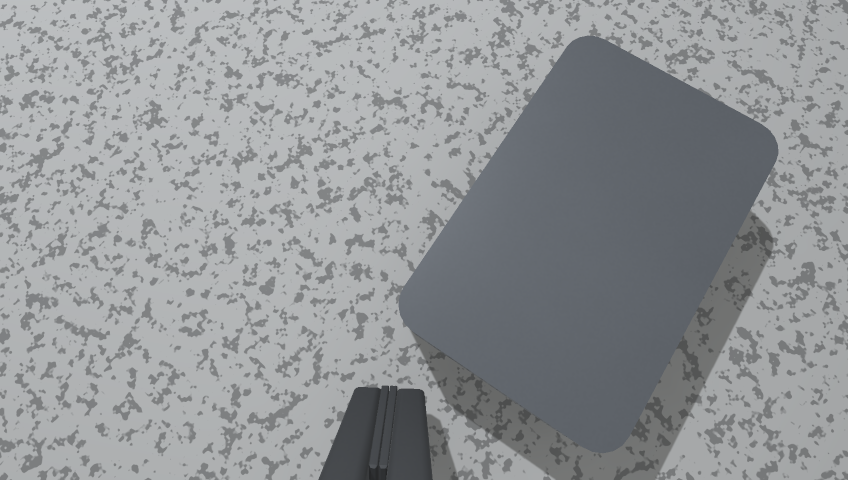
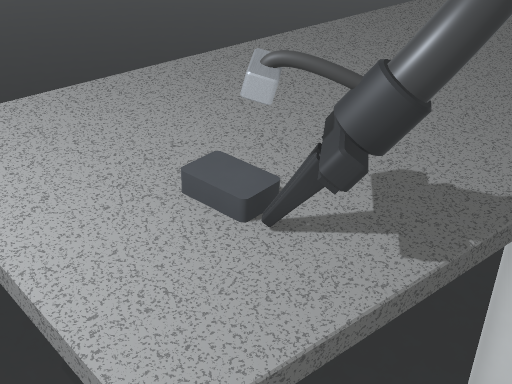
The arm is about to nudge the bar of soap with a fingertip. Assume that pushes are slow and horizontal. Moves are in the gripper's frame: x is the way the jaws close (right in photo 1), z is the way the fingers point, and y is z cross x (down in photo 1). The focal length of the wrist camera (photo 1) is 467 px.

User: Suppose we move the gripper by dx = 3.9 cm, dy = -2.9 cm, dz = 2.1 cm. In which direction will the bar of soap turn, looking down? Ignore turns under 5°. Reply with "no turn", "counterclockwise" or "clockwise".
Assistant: no turn

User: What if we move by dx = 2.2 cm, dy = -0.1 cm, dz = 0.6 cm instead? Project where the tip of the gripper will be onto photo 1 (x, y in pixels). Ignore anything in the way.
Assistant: [473, 385]

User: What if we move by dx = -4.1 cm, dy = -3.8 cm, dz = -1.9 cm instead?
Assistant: [155, 308]

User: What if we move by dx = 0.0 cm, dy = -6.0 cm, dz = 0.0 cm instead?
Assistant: [385, 171]
